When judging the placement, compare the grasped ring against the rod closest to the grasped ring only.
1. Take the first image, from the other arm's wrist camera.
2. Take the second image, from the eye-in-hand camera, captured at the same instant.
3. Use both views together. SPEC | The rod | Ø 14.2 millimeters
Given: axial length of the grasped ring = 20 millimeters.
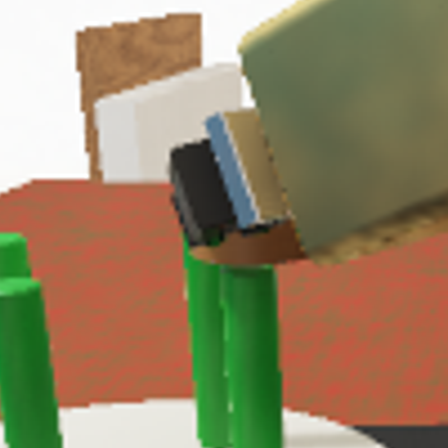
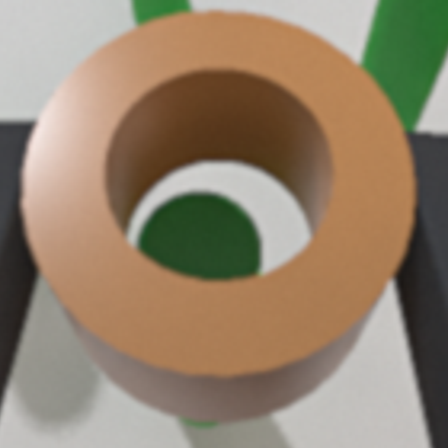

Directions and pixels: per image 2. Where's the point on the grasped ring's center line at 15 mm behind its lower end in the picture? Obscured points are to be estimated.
x=219, y=188
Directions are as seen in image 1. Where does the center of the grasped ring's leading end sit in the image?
x=256, y=251
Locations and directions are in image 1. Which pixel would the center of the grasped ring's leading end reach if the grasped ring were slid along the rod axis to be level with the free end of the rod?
x=257, y=263
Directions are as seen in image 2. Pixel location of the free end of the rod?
x=198, y=247
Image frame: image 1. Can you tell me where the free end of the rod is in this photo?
x=248, y=265
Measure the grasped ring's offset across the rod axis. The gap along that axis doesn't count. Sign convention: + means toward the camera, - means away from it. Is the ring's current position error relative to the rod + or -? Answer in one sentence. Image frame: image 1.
The error is -.
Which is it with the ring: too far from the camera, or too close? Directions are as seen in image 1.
Too far from the camera, 0.9 mm.
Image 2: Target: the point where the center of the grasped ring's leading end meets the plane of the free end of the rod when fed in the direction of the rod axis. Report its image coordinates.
x=218, y=258
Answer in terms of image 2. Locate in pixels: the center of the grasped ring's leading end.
x=219, y=248
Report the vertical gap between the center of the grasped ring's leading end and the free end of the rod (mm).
3.2 mm
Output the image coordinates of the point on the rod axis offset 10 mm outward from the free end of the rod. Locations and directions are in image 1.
x=246, y=224
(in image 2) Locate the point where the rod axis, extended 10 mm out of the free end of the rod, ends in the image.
x=197, y=211
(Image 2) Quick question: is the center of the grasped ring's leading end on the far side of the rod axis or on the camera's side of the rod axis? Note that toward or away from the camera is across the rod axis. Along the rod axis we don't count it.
Camera's side
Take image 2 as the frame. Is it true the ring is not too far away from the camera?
Yes
